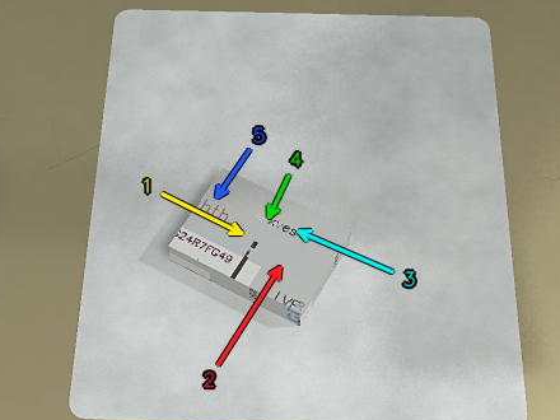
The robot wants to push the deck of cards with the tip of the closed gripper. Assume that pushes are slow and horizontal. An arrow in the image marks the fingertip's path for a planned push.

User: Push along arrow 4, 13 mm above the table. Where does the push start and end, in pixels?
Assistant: From (288, 175) to (269, 217)

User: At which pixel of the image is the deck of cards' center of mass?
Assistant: (260, 245)

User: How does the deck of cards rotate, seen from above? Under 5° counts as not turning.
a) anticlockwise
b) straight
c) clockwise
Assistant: b
